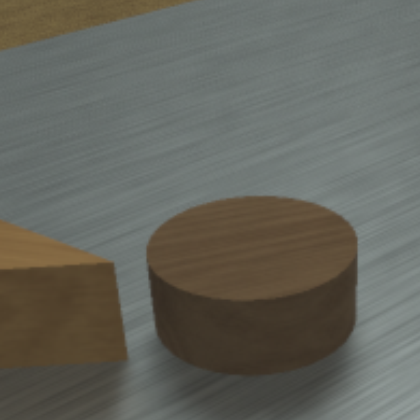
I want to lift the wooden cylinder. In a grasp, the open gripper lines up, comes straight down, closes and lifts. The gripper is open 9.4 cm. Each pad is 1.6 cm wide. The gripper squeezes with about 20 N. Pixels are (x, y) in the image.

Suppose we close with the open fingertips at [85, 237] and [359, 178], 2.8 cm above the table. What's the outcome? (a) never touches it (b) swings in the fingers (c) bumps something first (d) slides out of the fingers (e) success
a
